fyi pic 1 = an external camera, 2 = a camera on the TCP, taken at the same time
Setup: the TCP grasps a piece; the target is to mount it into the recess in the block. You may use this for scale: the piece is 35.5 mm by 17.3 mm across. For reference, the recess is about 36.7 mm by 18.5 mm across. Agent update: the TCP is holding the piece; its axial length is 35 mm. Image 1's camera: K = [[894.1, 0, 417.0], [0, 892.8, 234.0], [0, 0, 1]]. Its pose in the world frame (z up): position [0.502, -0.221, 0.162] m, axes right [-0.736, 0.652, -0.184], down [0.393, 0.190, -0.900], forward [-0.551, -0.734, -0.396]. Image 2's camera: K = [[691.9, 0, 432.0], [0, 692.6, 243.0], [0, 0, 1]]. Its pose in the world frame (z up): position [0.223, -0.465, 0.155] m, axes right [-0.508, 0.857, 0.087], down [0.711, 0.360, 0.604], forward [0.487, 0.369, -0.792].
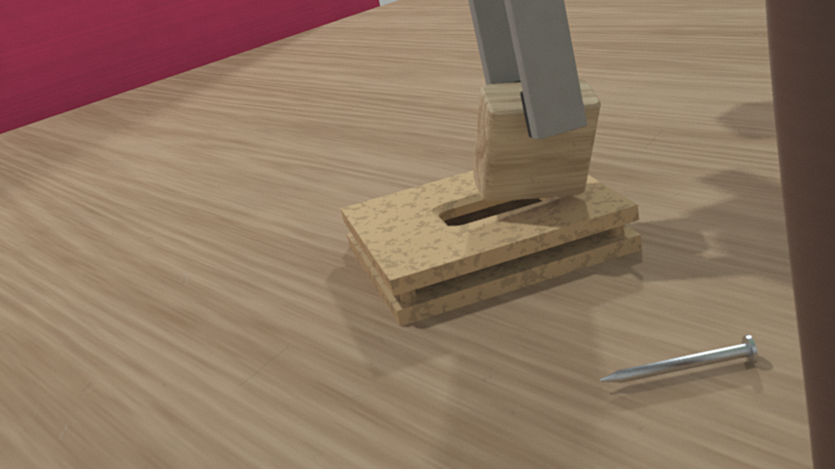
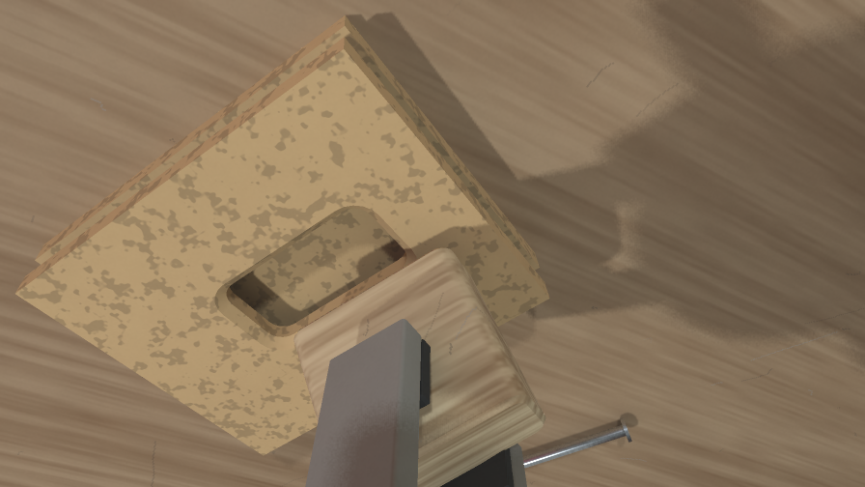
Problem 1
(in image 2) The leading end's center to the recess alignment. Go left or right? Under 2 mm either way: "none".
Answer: left
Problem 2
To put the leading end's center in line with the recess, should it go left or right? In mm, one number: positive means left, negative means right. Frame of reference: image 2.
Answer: +13.7
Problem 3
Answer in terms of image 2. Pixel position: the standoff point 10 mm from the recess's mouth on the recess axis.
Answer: (313, 317)
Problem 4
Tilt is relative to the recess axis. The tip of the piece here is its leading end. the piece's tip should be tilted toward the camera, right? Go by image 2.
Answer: no
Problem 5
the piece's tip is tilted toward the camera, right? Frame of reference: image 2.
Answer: yes
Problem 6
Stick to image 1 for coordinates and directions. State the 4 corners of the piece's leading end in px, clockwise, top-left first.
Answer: (474, 175), (570, 167), (584, 194), (484, 202)
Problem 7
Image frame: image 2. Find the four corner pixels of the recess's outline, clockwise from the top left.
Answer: (216, 299), (357, 207), (415, 266), (279, 348)
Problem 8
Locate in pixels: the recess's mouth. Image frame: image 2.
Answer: (315, 283)
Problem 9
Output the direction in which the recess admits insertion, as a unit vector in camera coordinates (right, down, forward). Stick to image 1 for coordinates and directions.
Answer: [0.18, 0.90, 0.40]
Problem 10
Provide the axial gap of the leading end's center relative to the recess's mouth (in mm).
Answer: 6.4 mm
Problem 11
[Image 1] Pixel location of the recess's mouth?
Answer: (493, 202)
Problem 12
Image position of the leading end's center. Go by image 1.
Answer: (528, 184)
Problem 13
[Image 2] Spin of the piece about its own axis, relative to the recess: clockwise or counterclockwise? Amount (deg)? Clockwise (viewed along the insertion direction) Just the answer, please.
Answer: clockwise, 9 degrees
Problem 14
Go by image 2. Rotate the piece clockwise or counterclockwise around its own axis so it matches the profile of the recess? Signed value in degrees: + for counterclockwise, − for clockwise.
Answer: +9
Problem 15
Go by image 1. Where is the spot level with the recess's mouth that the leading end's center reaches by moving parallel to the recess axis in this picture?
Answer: (531, 202)
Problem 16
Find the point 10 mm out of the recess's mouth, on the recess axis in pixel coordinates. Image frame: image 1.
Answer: (488, 175)
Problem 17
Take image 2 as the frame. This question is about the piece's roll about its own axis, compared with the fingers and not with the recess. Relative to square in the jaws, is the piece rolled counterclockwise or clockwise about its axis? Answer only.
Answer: clockwise
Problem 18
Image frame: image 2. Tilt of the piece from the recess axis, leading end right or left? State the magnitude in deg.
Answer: left, 17 degrees
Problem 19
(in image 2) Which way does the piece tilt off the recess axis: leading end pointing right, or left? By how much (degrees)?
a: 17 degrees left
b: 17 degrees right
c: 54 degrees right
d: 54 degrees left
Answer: a
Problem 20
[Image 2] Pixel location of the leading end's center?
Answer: (383, 306)
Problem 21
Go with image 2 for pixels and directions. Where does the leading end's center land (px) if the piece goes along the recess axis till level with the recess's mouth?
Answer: (383, 285)
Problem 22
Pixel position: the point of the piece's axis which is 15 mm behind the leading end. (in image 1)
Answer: (533, 146)
